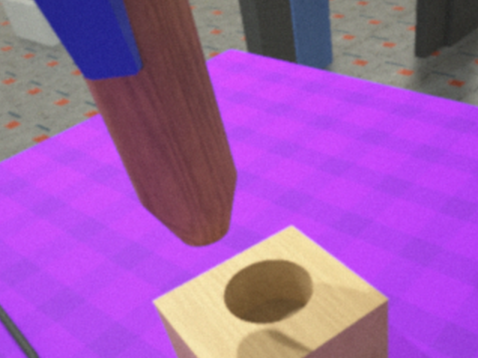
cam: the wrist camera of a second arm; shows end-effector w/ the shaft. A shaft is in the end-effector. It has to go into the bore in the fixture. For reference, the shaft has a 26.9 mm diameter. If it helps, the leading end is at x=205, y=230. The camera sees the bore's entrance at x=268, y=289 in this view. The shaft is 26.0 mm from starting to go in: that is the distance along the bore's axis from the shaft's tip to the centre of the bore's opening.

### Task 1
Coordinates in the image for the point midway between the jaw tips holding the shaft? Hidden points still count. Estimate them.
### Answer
x=133, y=46
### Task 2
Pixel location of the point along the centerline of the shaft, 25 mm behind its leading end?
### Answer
x=178, y=155
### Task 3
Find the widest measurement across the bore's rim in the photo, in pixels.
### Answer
91
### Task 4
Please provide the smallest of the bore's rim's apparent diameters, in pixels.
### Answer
63
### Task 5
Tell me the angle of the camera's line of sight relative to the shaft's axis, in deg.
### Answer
55
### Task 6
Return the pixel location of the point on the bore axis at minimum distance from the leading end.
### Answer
x=255, y=225
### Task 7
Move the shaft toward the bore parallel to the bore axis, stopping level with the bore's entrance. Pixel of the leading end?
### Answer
x=223, y=293
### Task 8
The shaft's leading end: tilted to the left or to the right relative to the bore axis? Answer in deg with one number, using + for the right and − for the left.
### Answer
3
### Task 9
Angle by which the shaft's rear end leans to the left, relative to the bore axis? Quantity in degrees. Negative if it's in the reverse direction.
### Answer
3
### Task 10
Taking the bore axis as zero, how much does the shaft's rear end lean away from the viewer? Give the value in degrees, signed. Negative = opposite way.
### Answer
1
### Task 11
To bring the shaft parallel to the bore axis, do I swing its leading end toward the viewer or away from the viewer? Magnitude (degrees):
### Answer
1° away
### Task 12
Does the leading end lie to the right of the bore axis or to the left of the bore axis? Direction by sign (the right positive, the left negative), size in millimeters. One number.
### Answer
-14.1
